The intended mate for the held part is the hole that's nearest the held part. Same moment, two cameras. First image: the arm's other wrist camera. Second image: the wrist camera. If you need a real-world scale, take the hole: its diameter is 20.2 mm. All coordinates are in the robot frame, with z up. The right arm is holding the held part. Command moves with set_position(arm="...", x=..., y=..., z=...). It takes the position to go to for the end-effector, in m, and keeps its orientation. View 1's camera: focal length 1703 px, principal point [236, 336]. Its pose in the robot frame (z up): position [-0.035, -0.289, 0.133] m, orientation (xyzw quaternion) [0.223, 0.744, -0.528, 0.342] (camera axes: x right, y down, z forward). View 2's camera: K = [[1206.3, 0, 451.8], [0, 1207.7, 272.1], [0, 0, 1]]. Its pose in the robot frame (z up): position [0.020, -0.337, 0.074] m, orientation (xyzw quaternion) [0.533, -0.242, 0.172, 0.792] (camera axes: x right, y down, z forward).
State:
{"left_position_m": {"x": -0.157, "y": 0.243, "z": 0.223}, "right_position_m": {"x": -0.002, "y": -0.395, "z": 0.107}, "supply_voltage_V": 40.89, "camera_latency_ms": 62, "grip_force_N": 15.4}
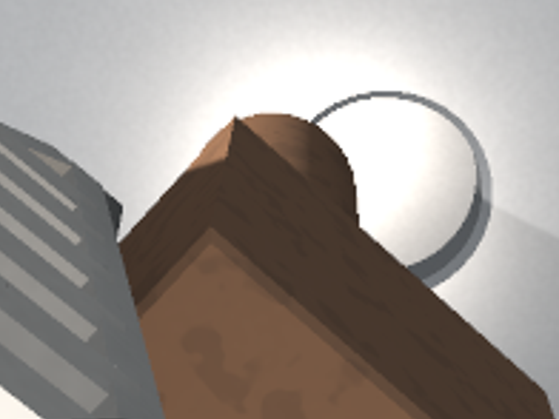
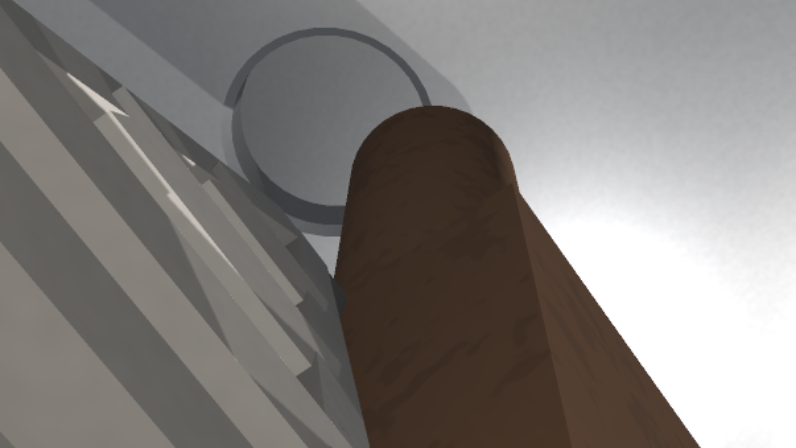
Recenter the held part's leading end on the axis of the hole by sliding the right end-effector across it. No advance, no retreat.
set_position(arm="right", x=-0.009, y=-0.395, z=0.098)
